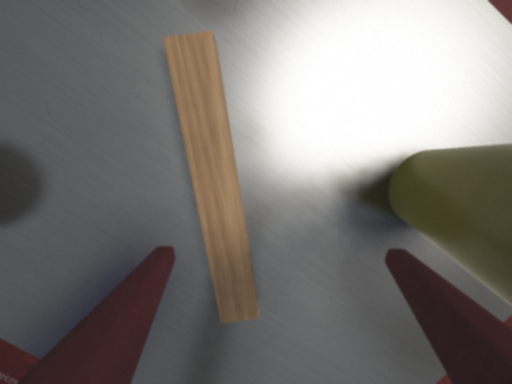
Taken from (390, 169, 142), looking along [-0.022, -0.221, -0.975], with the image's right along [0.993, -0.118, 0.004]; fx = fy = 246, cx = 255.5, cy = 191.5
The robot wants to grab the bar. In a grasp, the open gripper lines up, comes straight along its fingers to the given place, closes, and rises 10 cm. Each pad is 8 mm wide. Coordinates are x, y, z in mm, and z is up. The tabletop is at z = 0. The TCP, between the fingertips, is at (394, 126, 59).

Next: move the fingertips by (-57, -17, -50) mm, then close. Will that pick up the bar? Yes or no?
No

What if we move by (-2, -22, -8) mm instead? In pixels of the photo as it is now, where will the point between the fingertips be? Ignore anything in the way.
(279, 293)

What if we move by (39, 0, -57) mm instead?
(337, 201)

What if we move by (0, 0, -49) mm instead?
(271, 212)
